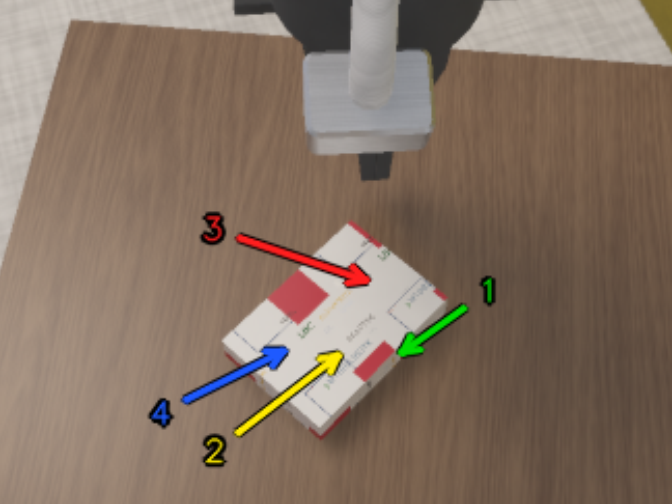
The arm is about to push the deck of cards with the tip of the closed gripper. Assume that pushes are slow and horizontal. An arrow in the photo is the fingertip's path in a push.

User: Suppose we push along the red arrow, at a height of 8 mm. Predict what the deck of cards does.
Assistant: It slides, and turns clockwise by about 35° (seen from above).

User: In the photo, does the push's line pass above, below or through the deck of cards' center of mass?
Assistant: Above it

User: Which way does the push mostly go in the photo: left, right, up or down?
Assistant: right

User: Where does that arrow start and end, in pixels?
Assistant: From [239, 238] to [365, 280]
